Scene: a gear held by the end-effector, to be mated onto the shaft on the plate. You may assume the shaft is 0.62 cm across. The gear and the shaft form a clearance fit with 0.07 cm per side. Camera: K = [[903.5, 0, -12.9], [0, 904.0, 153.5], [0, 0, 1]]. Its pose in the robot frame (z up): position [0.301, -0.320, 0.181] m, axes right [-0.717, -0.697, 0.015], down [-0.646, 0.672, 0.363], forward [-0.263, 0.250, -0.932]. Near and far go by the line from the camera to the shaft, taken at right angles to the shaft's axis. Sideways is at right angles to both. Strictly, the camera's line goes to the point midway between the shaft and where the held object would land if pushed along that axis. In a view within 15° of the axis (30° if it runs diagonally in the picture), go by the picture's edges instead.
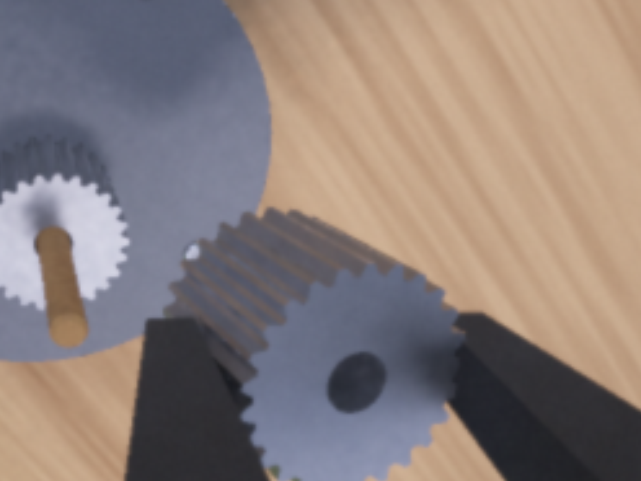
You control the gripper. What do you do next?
Swing the gear's rear end 14° left and 2° to the far side, pivoting on its leading end. Shift the gear 27 mm left and 5 mm to the far side. Then slide it straight on.
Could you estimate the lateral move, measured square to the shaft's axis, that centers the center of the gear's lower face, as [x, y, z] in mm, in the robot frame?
[6.9, 26.3, 0.0]
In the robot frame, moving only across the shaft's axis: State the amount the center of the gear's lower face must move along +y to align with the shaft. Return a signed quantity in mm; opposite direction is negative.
26
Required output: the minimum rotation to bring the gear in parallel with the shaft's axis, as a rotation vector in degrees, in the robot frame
[-14, 4, 0]
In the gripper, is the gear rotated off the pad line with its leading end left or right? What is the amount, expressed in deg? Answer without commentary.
left, 12°
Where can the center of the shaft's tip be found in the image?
(69, 333)
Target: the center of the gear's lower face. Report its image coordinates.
(260, 308)
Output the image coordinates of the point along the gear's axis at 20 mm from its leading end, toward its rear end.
(352, 379)
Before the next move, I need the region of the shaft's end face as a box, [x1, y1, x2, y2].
[55, 321, 84, 346]
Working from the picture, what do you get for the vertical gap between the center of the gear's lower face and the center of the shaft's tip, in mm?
16 mm
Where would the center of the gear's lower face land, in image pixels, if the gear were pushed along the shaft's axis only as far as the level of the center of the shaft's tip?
(228, 251)
